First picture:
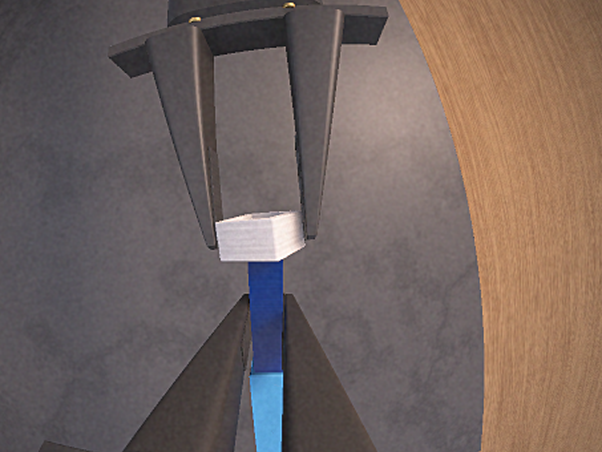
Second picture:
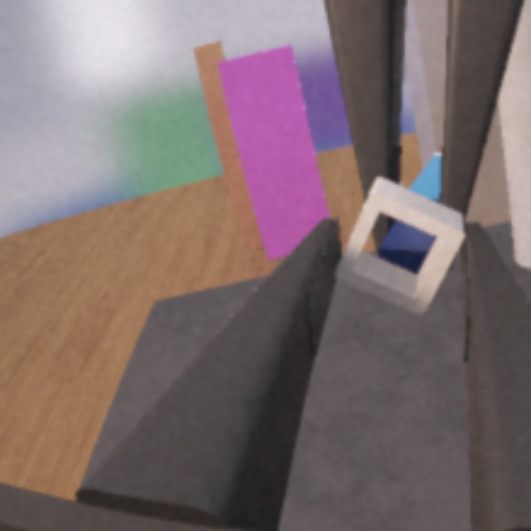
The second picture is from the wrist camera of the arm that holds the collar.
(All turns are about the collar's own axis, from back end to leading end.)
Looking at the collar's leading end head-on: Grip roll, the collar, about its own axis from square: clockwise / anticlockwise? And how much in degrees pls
anticlockwise, 24°

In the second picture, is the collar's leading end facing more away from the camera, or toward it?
away
